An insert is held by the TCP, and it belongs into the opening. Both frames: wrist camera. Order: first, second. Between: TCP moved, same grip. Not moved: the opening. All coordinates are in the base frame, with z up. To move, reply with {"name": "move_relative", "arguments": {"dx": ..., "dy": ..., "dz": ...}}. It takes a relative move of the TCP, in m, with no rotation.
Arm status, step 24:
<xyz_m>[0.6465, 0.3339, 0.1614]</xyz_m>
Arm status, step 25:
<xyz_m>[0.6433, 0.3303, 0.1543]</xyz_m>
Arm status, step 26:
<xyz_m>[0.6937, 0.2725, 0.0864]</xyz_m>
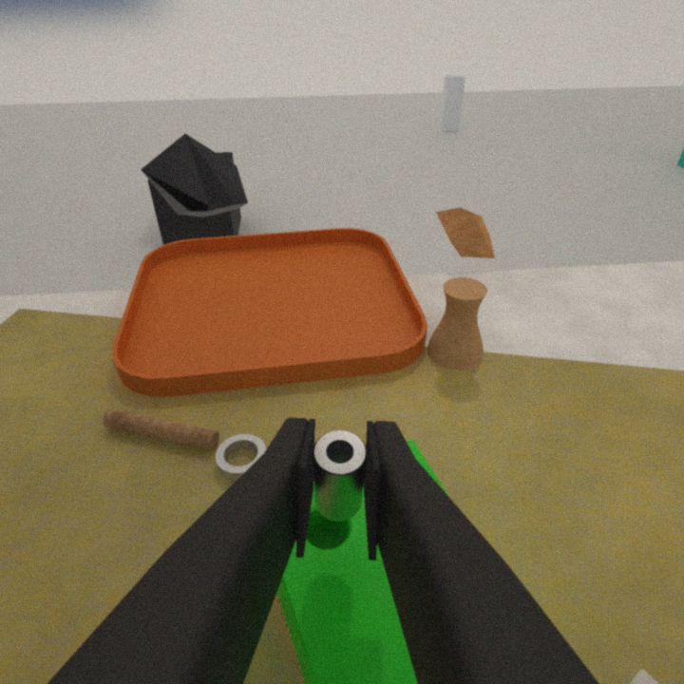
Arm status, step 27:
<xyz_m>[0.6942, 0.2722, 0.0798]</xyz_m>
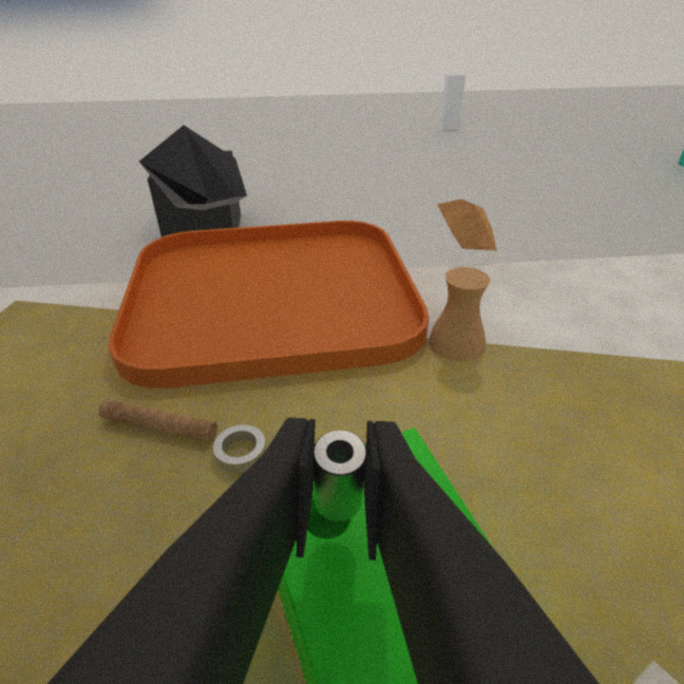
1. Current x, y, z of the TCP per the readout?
[0.6942, 0.2722, 0.0798]
